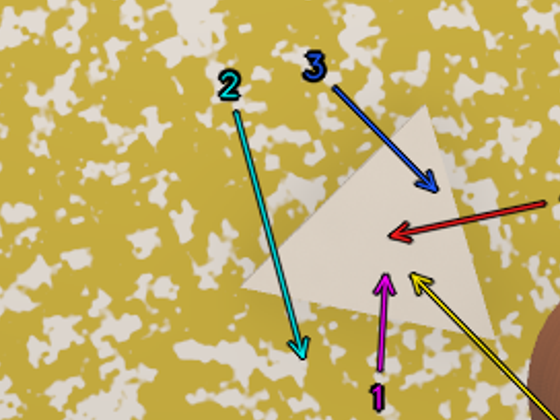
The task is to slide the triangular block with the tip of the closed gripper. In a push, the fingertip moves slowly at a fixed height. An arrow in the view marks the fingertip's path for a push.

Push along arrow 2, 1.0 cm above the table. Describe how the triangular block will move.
It slides, and turns counterclockwise by about 35° (seen from above).

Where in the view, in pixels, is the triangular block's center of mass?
(386, 241)

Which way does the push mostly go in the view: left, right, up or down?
down

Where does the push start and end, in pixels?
From (236, 112) to (302, 357)
